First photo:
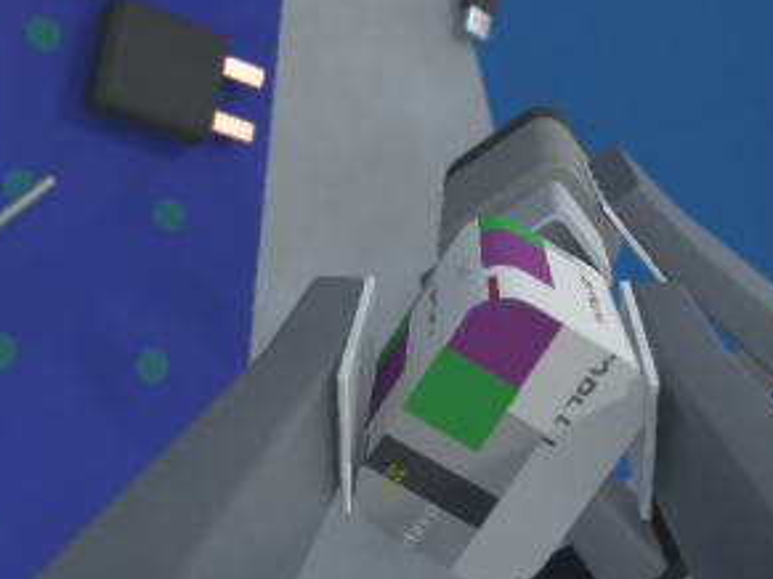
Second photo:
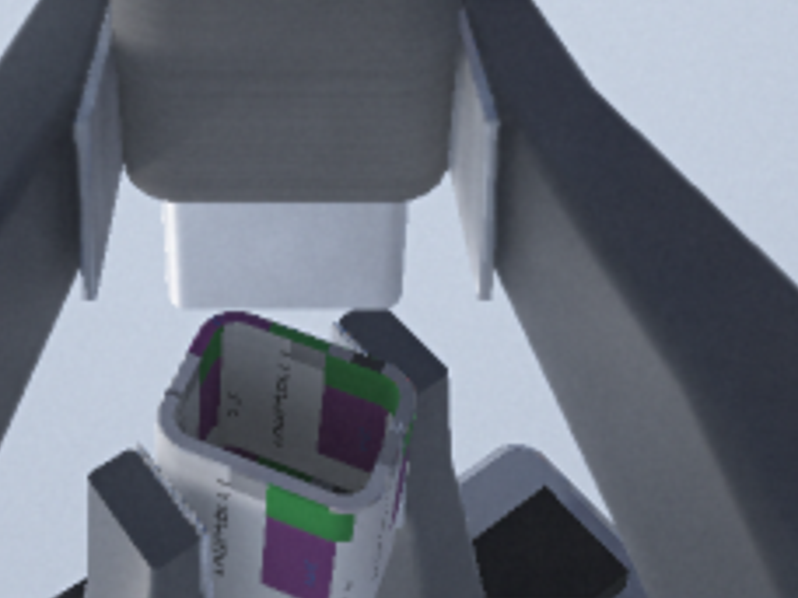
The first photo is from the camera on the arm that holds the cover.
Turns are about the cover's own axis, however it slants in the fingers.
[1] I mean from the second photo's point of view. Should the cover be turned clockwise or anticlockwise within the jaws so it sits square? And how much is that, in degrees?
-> Clockwise, 32°

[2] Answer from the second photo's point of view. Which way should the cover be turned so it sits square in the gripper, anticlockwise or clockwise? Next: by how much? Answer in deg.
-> Clockwise, 32°

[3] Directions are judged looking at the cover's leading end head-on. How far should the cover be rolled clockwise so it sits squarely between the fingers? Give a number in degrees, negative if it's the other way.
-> 32
